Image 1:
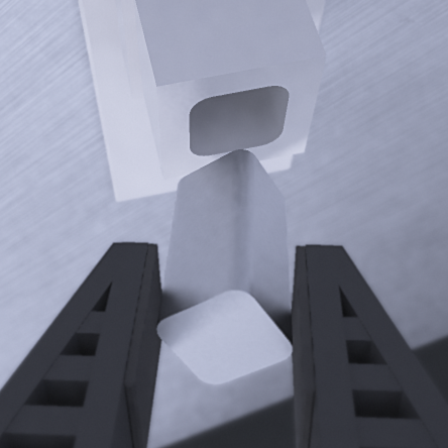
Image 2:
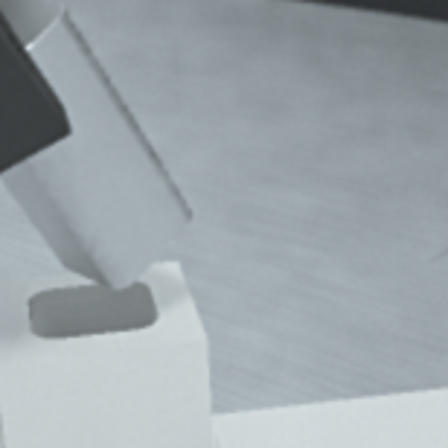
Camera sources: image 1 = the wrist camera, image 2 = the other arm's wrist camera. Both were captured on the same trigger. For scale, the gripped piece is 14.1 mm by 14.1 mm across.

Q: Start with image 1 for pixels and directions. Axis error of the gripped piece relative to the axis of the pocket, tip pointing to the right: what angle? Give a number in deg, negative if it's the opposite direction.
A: +10

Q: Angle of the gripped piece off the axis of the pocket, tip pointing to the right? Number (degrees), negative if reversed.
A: +10
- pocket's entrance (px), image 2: [92, 308]

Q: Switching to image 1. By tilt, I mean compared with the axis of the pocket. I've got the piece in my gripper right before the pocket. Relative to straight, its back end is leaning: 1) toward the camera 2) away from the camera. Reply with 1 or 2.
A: 1

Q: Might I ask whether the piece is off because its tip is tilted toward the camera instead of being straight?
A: No

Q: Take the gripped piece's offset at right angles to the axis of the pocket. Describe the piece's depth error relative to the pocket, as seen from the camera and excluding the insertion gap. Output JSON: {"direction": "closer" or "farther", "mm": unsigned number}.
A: {"direction": "farther", "mm": 4.1}

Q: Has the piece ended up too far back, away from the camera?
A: Yes
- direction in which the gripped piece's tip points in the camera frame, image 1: [0.09, -0.64, 0.77]
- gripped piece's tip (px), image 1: [231, 195]
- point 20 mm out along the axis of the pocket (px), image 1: [270, 230]
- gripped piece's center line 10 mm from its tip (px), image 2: [87, 180]
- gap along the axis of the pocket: 10.2 mm
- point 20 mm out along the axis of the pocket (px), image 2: [77, 157]
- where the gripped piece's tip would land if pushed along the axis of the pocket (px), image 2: [132, 314]
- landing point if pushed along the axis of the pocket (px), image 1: [217, 143]
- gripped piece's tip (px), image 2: [126, 238]

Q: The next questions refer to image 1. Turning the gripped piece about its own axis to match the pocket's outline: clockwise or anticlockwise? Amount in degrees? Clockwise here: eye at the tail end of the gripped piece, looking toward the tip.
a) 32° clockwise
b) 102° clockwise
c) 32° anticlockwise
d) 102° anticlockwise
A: a

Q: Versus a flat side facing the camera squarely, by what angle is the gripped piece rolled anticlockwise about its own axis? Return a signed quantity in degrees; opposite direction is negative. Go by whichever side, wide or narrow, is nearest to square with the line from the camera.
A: +34
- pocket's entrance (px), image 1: [237, 122]

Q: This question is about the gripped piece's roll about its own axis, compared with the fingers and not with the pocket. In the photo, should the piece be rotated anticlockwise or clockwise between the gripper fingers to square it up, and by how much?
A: It should be rotated 32° clockwise between the fingers.
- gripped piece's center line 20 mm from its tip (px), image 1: [227, 278]

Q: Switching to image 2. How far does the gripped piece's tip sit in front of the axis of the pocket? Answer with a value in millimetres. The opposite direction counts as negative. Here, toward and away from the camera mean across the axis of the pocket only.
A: +3.0

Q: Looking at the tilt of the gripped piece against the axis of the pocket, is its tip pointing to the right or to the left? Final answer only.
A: right

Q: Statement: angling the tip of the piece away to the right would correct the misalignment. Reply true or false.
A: false
